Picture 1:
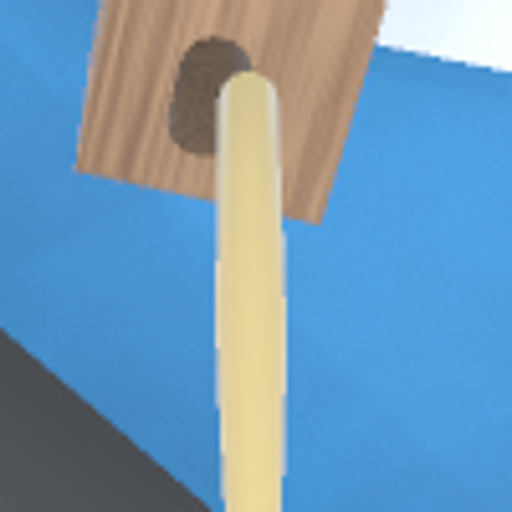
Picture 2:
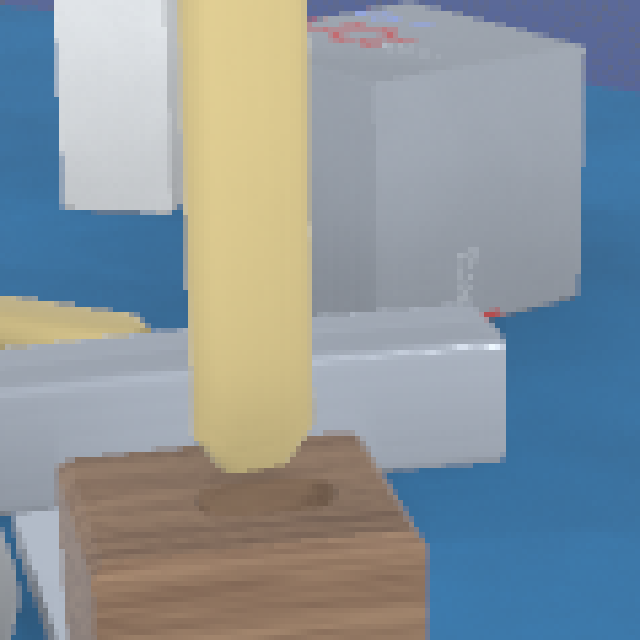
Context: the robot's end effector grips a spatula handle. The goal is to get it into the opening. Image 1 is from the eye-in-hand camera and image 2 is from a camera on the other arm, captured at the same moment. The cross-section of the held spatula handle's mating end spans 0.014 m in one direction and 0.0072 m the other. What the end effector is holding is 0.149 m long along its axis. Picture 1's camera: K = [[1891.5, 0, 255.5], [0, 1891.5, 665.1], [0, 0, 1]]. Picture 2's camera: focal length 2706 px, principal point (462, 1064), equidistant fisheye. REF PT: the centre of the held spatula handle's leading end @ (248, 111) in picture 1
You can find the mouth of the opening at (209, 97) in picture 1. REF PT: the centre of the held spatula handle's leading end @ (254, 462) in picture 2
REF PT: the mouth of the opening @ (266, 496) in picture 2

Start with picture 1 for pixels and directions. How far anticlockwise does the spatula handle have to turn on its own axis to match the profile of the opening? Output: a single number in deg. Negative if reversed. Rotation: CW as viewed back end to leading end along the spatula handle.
-14

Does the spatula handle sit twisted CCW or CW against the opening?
It sits twisted 14° CCW.
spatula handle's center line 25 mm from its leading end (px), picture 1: (249, 208)
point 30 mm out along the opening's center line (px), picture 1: (206, 213)
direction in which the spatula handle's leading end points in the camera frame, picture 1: [-0.01, -0.66, 0.75]
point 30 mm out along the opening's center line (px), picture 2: (259, 234)
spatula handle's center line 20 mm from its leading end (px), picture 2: (249, 291)
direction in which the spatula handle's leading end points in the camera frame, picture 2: [-0.01, 0.82, 0.57]
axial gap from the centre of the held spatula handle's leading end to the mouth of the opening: 0.22 cm
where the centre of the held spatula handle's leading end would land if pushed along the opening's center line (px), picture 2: (254, 480)
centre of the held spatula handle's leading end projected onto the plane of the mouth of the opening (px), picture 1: (248, 103)
